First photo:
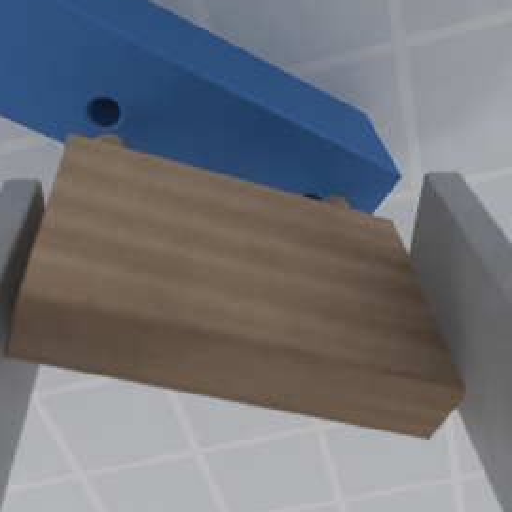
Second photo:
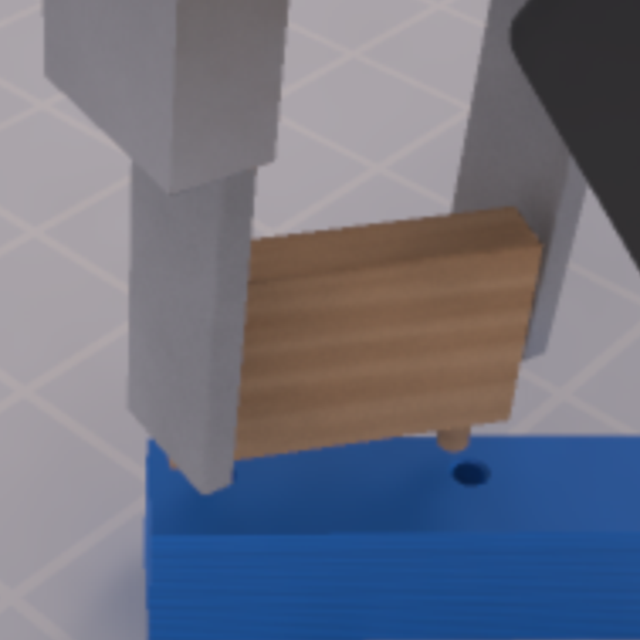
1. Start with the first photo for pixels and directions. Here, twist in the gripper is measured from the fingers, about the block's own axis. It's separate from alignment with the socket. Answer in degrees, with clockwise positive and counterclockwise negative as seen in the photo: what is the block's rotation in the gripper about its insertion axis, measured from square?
+19°
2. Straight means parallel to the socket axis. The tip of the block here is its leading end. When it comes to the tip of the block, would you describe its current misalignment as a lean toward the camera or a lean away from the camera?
Toward
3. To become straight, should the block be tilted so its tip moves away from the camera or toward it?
It should be tilted so its tip moves away from the camera.
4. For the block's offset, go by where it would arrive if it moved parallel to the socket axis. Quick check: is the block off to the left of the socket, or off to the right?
It's off to the right.
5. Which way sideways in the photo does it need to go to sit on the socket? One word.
left
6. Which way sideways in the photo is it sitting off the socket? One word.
right
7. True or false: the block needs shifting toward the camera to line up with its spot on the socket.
True
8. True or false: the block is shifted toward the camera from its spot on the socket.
False
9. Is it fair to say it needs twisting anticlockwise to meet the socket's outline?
No
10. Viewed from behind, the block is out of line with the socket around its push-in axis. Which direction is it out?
Counterclockwise
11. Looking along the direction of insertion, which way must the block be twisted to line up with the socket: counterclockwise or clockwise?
clockwise
